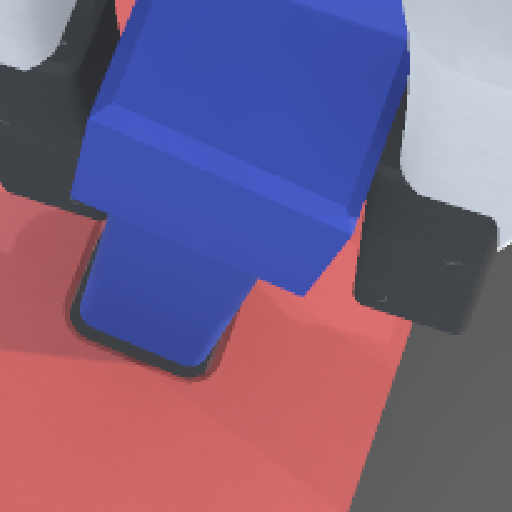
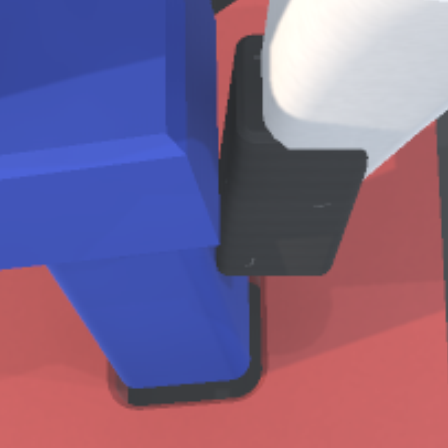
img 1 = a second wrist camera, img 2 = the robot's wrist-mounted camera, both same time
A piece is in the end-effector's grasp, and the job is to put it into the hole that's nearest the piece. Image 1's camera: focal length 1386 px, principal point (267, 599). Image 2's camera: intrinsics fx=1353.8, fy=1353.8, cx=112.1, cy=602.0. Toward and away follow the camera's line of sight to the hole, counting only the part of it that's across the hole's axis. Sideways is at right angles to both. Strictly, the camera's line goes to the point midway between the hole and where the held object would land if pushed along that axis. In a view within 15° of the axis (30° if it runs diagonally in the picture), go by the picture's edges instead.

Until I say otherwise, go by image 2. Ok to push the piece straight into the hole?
Yes. It's lined up and straight, so slide it straight in.

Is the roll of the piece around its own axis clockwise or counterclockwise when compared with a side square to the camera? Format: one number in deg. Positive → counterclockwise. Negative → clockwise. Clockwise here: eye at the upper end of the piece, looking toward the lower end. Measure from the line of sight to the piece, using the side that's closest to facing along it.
-23
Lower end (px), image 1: (161, 286)
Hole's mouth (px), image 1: (160, 287)
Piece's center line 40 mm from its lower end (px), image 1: (261, 71)
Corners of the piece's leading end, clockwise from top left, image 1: (121, 200), (244, 253), (200, 372), (74, 320)
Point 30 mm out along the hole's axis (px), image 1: (226, 145)
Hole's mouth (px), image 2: (186, 329)
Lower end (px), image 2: (183, 322)
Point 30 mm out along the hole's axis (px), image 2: (104, 162)
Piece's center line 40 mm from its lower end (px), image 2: (60, 67)
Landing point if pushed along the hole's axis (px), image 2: (185, 326)
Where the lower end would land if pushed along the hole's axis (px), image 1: (159, 290)
